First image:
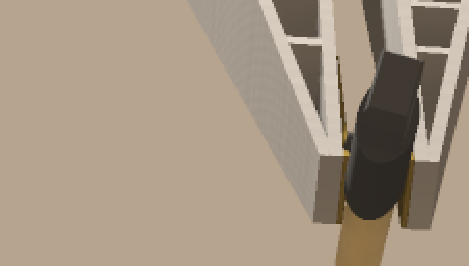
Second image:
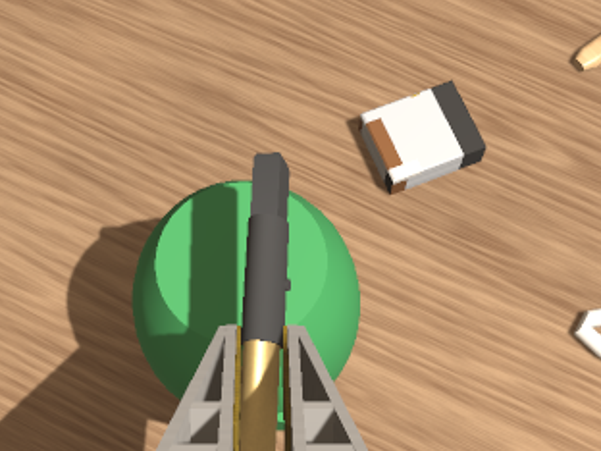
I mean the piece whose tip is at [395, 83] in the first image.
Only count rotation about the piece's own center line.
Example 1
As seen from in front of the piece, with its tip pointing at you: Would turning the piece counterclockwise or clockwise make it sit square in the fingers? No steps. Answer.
counterclockwise
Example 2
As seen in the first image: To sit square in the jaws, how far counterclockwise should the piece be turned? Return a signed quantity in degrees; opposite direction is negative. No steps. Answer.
14
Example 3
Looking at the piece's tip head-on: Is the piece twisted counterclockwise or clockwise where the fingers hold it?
clockwise
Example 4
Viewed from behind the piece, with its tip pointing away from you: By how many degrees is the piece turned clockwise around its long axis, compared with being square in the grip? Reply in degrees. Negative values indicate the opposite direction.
-14
